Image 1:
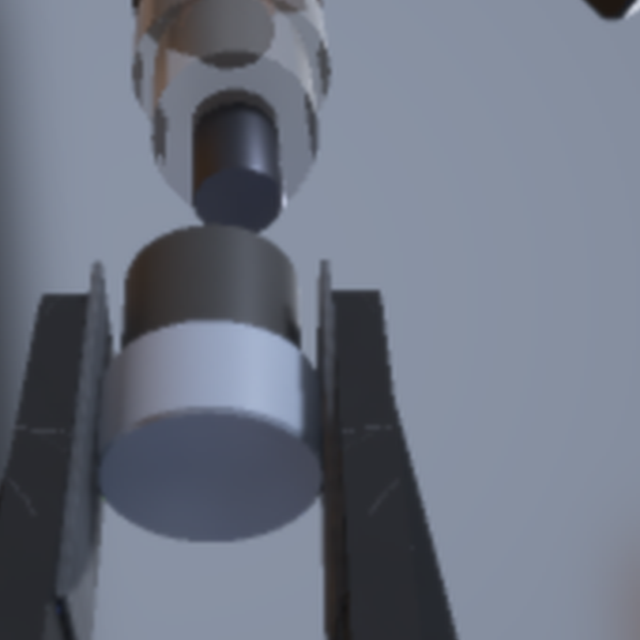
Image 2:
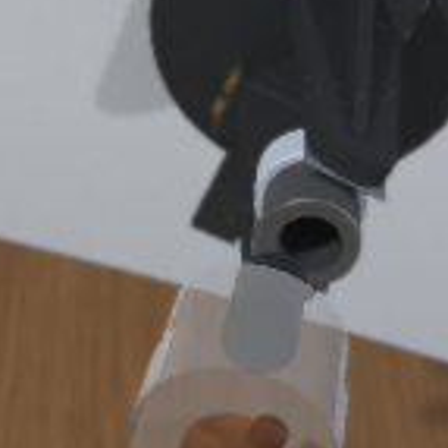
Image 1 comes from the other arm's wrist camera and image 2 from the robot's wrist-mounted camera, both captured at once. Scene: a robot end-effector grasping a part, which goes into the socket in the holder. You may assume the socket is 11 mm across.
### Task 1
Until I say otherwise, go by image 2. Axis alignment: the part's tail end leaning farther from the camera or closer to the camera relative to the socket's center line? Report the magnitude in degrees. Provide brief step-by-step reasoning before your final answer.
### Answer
Tip at (272, 280)
30 mm back along its center line: (243, 407)
If it were straight, that would be at (260, 411)
The difference has a component of 2.0 px closer to the camera
At about 6.08 px/mm, that's 2.0 / 6.08 = 0.3 mm
Its tail end leans asin(0.3 / 30) = 1° that way, so its tip points farther from the camera
Final answer: 1° closer
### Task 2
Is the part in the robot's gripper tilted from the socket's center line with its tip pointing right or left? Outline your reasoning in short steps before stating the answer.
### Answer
Tip at (272, 280)
30 mm back along its center line: (243, 407)
If it were straight, that would be at (260, 411)
The difference has a component of 17.6 px left
At about 7.88 px/mm, that's 17.6 / 7.88 = 2.2 mm
Its tail end leans asin(2.2 / 30) = 4° that way, so its tip points right
Final answer: right
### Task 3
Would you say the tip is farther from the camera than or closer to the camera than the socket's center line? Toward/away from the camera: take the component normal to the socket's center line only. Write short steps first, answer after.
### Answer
Image 2: tip at (272, 280), socket at (310, 244)
Image 1: tip at (238, 203), socket at (211, 285)
Let g be the gap along the axis, d the offset away from image 2's camera, and s the offset to the right in image 2
s ≈ -5.5 mm
In image 2 it looks 5.6 mm out along the axis: 0.52 g + 0.85 d + 0.03 s = 5.6
In image 1 it looks 3.1 mm across the axis (right is positive): -0.93 d + 0.37 s = 3.1
Solving: g = 20.1 mm, d = -5.5 mm
Final answer: closer
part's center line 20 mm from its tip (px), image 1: (233, 105)
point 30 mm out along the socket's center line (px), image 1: (211, 100)
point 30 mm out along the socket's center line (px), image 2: (305, 353)
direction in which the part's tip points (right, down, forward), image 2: [0.21, -0.67, 0.71]
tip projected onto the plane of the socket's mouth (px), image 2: (278, 213)
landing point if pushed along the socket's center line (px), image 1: (241, 333)
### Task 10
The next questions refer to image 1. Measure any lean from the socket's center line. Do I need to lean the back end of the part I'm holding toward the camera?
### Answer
Yes.
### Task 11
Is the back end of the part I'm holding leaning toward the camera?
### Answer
No.
